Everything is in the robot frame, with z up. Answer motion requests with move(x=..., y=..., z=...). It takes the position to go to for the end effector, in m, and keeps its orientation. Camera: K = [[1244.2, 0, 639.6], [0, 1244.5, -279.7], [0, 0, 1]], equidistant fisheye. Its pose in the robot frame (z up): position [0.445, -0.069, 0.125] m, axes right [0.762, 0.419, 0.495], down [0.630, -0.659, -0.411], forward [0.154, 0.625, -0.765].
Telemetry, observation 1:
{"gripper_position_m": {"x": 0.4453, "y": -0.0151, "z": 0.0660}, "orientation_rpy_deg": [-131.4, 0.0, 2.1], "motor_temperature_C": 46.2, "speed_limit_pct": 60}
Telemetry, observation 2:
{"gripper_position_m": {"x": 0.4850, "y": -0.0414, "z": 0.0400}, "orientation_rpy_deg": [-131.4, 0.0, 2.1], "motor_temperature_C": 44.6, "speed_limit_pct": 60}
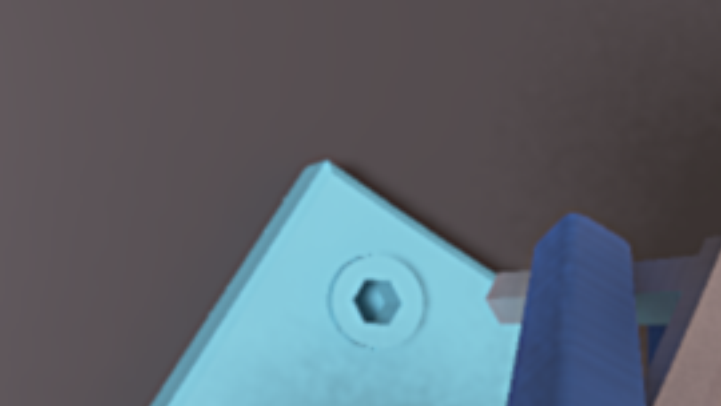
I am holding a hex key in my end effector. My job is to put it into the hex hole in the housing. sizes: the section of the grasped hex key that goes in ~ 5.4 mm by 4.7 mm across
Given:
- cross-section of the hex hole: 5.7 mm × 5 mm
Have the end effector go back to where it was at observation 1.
move(x=0.4453, y=-0.0151, z=0.0660)
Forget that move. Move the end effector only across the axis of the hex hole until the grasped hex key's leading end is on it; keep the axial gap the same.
move(x=0.4822, y=-0.0435, z=0.0400)
